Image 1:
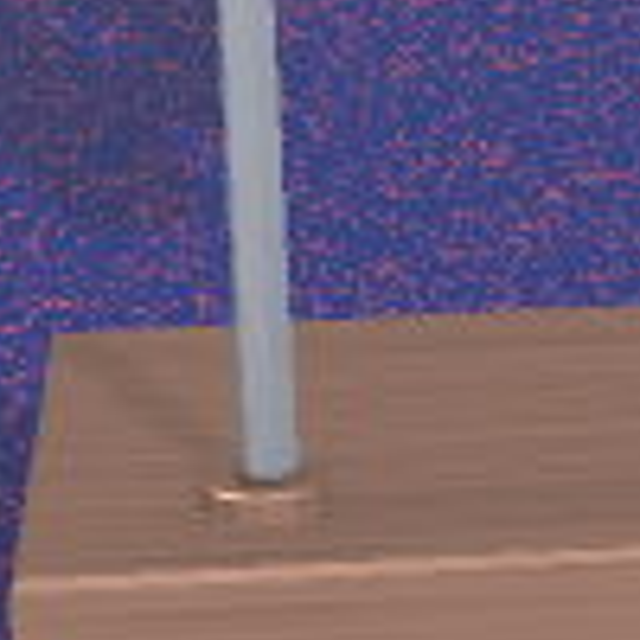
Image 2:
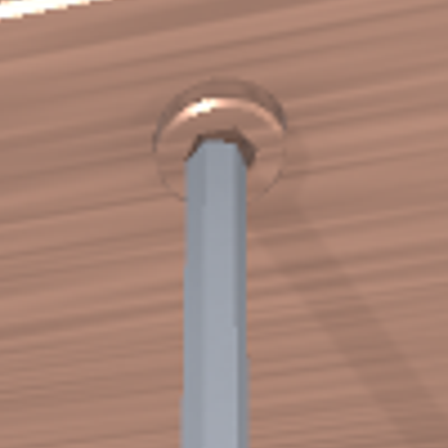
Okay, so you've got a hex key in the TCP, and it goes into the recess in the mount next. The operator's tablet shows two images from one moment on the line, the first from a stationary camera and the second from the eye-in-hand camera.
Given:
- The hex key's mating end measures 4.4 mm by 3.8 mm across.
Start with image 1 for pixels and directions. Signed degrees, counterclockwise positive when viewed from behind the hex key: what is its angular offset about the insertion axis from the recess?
-17
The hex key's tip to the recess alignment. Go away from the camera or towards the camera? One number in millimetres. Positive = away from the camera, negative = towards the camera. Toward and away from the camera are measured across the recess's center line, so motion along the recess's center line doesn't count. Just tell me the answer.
0.0
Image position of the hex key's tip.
(270, 471)
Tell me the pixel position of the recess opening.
(265, 473)
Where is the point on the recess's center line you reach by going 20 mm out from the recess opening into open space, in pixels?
(252, 220)
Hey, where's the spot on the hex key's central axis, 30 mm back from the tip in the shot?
(249, 89)
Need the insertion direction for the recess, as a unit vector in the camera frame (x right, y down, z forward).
[0.02, 0.97, 0.25]
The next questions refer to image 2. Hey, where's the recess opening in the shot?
(221, 159)
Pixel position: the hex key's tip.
(216, 161)
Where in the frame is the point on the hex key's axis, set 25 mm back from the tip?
(215, 414)
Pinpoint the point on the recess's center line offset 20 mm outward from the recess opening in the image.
(220, 357)
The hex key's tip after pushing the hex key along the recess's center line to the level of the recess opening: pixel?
(216, 160)
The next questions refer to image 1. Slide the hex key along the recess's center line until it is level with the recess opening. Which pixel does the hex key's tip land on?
(270, 473)
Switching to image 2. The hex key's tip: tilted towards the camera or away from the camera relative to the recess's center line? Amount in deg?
0 deg
